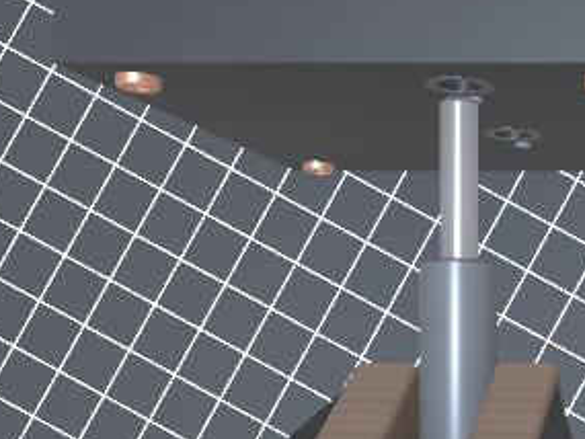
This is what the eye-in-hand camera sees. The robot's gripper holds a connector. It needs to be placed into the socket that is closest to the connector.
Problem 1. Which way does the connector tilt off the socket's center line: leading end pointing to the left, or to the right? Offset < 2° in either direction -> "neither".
neither
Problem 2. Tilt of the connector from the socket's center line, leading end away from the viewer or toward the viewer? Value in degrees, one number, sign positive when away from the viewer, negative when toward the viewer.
-2.0
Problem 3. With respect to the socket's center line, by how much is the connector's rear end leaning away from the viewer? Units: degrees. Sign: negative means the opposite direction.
+2.0
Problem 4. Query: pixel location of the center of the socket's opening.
(460, 86)
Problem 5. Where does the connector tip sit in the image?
(459, 98)
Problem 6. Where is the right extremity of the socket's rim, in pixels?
(483, 87)
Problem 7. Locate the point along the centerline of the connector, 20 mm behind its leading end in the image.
(459, 283)
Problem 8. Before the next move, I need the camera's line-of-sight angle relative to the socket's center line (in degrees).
75.5
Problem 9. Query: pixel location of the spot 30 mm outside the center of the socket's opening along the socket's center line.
(458, 362)
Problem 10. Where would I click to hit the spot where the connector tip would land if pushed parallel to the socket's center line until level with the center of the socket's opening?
(459, 86)
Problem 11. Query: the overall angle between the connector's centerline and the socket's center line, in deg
2.1
